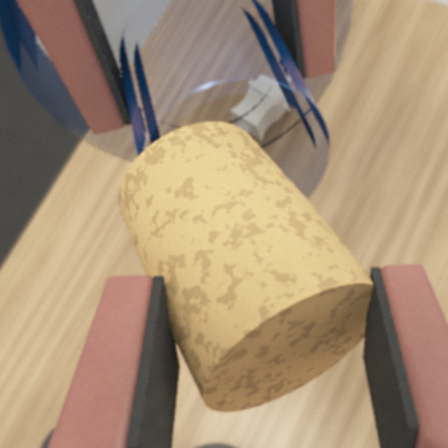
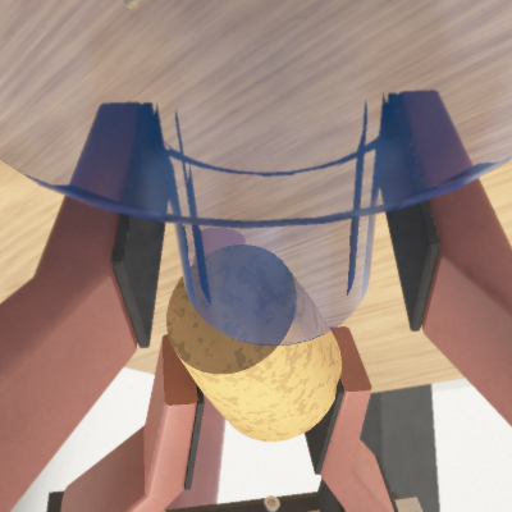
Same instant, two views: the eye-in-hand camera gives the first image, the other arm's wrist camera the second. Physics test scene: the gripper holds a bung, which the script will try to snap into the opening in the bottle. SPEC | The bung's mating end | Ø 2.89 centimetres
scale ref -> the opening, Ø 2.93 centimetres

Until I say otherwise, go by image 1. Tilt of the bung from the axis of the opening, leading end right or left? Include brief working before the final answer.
Leading end at [191, 182]
30 mm back along its center line: [276, 318]
If it were straight, that would be at [227, 314]
The difference has a component of 45.0 px right
At about 6.86 px/mm, that's 45.0 / 6.86 = 6.6 mm
Its tail end leans asin(6.6 / 30) = 13° that way, so its leading end points left
Answer: Left
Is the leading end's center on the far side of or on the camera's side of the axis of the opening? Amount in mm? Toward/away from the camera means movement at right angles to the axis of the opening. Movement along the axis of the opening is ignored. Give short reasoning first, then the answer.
Image 1: leading end at [191, 182], opening at [239, 165]
Image 2: leading end at [230, 305], opening at [277, 264]
Let g be the gap along the axis, d the offset away from image 1's camera, and s the offset to the right in image 1
s ≈ -9.0 mm
In image 1 it looks 0.0 mm out along the axis: 0.63 g + 0.78 d + 0.05 s = 0.0
In image 2 it looks 7.0 mm out along the axis: 0.64 g - 0.77 d + 0.01 s = 7.0
Solving: g = 6.0 mm, d = -4.2 mm
Answer: Camera's side, 4.2 mm
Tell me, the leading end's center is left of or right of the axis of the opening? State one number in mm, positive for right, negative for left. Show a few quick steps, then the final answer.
Leading end at [191, 182], opening at [239, 165]
Gap along the axis ≈ 5.9 mm
Pushed straight in, it lands at [185, 161]
Its miss has a component of 50.5 px left
Scale that way ≈ 5.61 px/mm
Offset = 50.5 / 5.61 = 9.0 mm
Answer: -9.0
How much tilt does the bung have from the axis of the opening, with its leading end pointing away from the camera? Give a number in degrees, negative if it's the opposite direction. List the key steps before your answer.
If it were straight, the bung would be seen about 39° from end-on
It's seen about 52° from end-on
Its tail end leans 52 - 39 = 13° away from the camera, so its leading end points towards the camera
Answer: -13
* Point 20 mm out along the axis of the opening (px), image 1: [266, 240]
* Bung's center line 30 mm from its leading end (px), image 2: [270, 360]
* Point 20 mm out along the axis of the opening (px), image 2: [279, 328]
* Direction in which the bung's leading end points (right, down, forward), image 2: [-0.20, -0.64, -0.74]
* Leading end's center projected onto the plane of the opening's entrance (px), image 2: [228, 284]
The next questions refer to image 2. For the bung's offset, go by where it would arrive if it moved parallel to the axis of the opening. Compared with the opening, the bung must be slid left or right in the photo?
Right
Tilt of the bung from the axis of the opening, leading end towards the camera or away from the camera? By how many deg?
Towards, 11 deg
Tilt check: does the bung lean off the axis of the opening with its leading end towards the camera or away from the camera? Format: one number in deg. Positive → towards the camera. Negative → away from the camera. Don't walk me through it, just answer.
+11
